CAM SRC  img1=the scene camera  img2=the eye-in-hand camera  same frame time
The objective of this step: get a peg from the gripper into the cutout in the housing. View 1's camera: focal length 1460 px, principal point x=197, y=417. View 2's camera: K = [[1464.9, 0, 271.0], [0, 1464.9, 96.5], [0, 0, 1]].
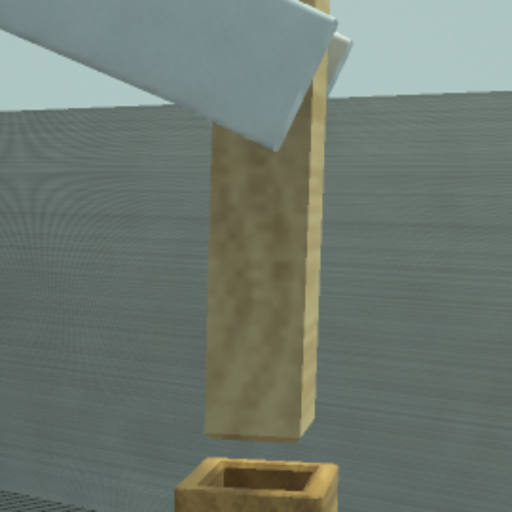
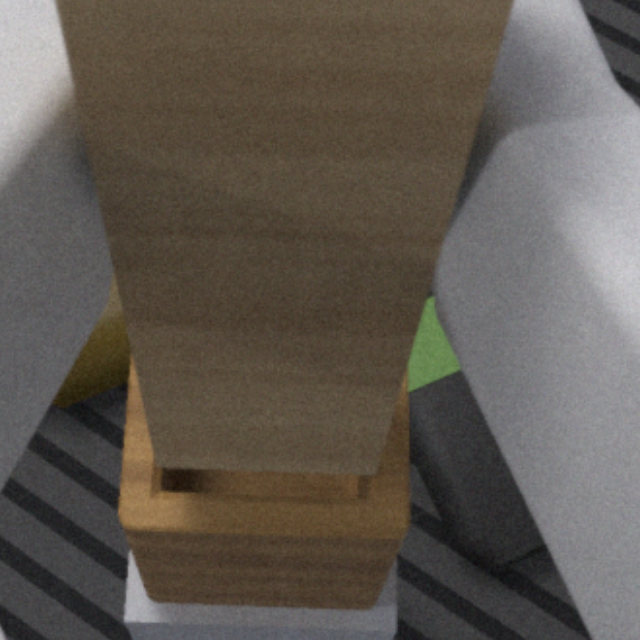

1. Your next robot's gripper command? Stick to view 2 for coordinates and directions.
It's lined up and straight, so slide it straight in.
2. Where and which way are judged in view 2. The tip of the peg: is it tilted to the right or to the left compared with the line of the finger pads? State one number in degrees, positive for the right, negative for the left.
0
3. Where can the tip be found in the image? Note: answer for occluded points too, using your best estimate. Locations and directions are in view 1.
x=261, y=432
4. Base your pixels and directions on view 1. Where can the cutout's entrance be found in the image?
x=260, y=475
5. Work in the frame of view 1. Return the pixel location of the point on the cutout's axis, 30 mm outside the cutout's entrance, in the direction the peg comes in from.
x=264, y=308
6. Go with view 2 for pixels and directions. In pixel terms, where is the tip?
x=268, y=397
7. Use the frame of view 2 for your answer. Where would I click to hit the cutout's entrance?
x=267, y=417
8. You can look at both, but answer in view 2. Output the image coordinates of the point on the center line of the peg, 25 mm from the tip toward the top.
x=271, y=316
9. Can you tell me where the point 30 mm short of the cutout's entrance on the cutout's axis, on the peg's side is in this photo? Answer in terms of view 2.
x=270, y=328
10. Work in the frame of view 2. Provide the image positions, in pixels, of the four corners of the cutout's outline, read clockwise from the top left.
x=169, y=342, x=370, y=349, x=370, y=497, x=159, y=489
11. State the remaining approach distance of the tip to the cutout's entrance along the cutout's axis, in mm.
7.9 mm
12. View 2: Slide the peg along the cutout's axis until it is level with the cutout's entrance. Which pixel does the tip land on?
x=267, y=417
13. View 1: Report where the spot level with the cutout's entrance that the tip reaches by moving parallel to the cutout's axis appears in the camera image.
x=260, y=475
